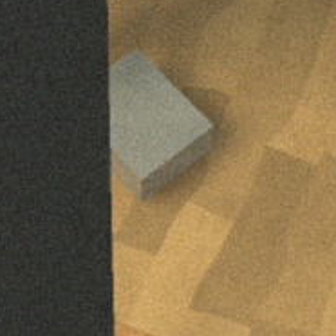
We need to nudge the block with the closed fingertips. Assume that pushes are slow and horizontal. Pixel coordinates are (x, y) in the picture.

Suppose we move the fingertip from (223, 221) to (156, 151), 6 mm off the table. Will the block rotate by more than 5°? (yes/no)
no
